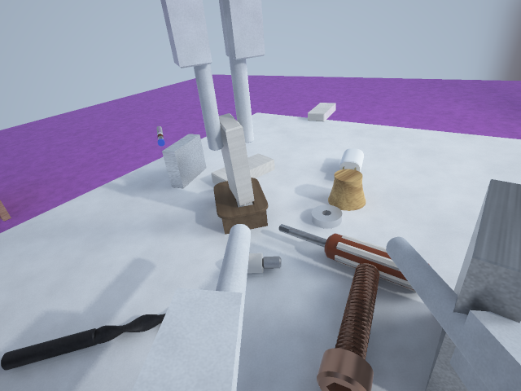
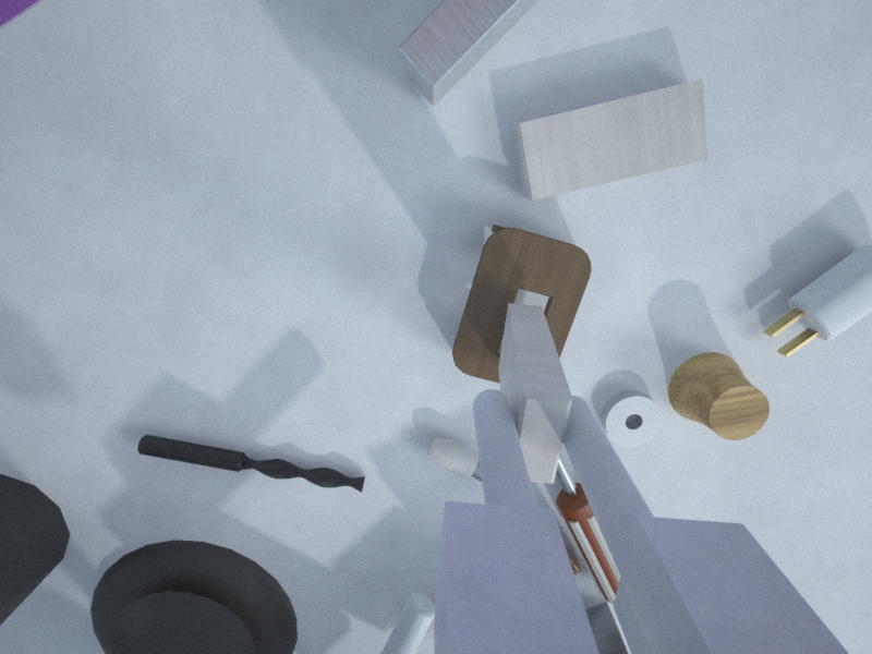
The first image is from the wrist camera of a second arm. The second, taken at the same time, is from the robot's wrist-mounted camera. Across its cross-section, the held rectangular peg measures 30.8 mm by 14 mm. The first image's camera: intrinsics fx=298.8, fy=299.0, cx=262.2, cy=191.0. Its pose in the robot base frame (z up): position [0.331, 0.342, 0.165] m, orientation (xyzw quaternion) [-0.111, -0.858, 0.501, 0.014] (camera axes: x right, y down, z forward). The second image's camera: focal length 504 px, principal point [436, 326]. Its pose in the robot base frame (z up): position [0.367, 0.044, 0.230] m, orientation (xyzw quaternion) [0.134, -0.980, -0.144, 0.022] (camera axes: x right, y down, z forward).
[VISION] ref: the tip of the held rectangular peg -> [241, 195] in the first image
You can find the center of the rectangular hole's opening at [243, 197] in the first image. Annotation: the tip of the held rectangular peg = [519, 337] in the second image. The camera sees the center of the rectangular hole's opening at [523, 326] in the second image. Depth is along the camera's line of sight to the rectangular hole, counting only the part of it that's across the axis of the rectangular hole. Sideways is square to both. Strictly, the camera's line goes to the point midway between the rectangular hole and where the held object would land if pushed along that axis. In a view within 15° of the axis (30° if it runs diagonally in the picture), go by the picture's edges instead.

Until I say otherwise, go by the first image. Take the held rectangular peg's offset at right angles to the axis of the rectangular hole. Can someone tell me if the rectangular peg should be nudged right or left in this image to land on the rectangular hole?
It should be nudged right.

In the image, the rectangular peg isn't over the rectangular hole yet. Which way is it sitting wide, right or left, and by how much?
Left, 1.2 mm

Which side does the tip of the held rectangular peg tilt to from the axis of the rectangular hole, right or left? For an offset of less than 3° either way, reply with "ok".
ok

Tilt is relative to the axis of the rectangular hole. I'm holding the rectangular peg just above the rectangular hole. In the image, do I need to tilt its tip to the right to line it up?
No

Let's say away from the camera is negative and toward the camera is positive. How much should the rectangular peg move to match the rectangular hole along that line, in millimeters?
-3.9 mm

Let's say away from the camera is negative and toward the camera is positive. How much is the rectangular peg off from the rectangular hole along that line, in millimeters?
+3.9 mm

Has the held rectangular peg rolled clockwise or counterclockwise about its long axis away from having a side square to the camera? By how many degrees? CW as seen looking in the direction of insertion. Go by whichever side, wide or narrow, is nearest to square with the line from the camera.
14° counterclockwise

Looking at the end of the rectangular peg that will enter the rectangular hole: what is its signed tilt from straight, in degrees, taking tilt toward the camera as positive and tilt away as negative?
-8°

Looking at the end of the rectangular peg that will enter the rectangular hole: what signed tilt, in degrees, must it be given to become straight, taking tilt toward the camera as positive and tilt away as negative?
8°

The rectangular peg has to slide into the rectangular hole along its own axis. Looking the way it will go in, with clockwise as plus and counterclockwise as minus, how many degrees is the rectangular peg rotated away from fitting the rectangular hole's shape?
-11°

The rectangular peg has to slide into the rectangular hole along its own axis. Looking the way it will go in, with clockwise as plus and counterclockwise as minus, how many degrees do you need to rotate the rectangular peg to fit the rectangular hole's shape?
+11°
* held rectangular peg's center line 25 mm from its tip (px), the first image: [237, 173]
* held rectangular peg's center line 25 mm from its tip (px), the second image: [524, 364]
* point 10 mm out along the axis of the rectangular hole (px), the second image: [527, 333]
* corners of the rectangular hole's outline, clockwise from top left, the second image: [519, 289], [550, 297], [527, 362], [497, 354]
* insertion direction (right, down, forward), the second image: [-0.01, -0.29, 0.96]
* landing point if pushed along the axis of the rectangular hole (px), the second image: [517, 333]
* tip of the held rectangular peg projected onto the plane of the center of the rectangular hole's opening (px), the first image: [242, 199]

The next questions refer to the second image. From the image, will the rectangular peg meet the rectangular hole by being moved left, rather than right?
No

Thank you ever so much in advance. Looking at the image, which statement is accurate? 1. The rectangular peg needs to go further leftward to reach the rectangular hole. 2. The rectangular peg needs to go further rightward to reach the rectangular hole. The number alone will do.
2
